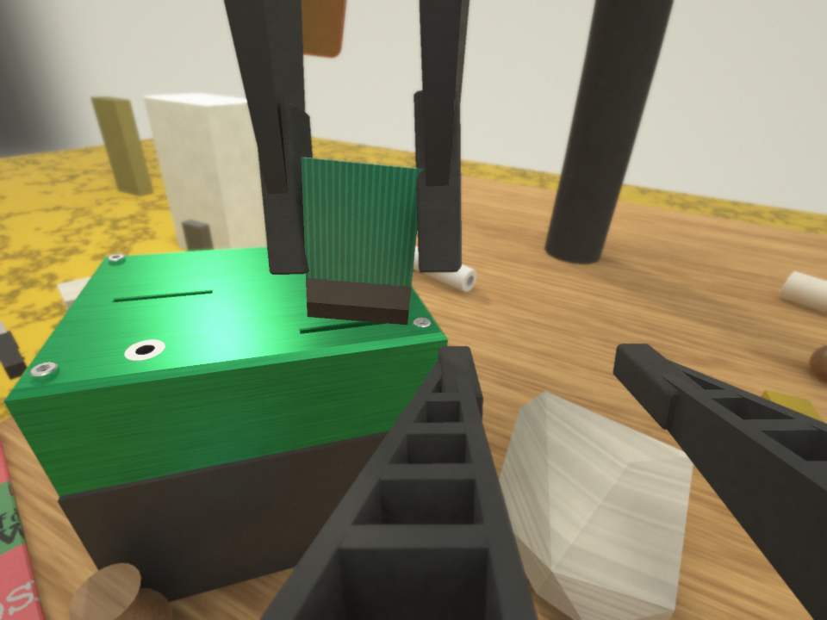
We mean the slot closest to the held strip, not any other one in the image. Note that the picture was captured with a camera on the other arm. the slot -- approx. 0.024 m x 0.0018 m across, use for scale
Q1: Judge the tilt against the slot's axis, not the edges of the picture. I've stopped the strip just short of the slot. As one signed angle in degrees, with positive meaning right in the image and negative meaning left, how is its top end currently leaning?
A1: 2°
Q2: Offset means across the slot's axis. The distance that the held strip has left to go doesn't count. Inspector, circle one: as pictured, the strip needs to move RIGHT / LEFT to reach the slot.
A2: Left
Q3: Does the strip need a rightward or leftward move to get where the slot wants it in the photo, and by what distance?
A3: Leftward, 2.4 mm
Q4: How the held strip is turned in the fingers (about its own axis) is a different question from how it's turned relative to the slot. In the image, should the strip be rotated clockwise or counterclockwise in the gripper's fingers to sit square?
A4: clockwise
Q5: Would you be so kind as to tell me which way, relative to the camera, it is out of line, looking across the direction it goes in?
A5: Toward the camera
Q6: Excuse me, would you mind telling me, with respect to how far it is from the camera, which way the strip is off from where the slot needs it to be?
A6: Too near the camera
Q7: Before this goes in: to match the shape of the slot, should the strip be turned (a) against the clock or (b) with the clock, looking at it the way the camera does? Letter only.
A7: a
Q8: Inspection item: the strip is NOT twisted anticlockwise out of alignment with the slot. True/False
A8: True
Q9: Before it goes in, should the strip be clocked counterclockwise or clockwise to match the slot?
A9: counterclockwise
